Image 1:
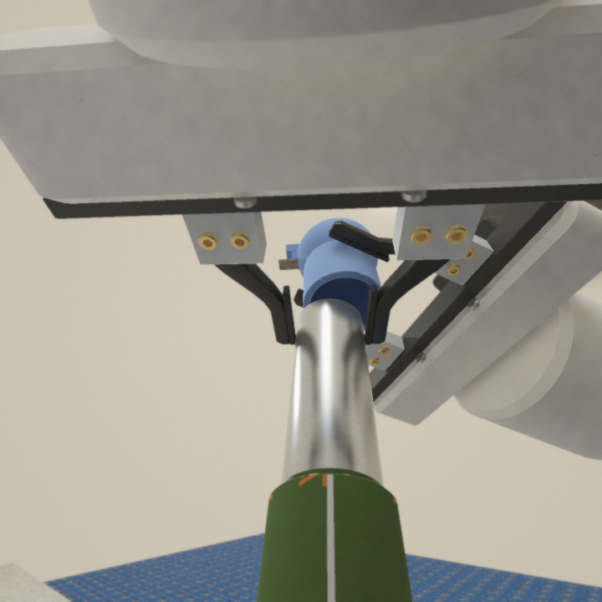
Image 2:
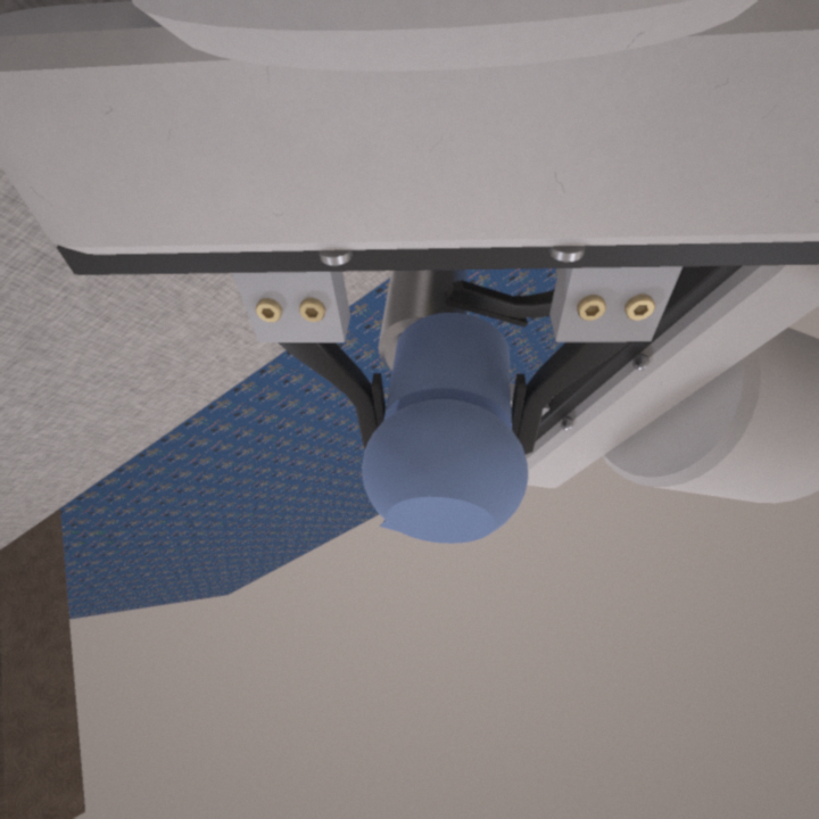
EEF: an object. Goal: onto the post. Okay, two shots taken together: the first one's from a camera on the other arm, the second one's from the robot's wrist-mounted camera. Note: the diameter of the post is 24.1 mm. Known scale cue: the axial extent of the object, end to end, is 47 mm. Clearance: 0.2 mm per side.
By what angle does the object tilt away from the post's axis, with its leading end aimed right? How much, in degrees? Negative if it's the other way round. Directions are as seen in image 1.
2.3

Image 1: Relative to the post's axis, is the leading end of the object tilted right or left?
right

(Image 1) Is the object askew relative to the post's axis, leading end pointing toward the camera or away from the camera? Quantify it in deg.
toward, 0.3 deg

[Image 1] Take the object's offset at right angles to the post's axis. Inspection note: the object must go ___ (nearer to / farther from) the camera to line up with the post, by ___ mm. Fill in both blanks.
Farther from, 6.2 mm

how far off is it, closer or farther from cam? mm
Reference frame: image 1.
closer, 6.2 mm
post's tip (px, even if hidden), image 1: (329, 321)
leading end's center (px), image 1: (343, 306)
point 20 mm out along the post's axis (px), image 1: (329, 290)
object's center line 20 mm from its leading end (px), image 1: (339, 276)
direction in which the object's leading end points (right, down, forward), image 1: [-0.02, 0.59, -0.80]
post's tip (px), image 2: (421, 357)
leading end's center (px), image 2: (451, 355)
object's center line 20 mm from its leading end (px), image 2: (447, 415)
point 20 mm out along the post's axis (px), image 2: (416, 415)
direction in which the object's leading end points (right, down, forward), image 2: [0.10, -0.79, 0.60]
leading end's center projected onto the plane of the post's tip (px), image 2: (452, 353)
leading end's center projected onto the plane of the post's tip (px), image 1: (343, 307)

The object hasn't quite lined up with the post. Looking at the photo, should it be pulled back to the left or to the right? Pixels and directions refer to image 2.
It should be pulled back to the left.

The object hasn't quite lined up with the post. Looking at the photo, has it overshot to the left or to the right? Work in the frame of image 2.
It has overshot to the right.

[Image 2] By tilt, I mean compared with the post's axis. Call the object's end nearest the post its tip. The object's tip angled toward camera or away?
toward

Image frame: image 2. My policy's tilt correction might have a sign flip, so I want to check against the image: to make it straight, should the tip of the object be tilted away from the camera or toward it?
The tip should be tilted away from the camera.
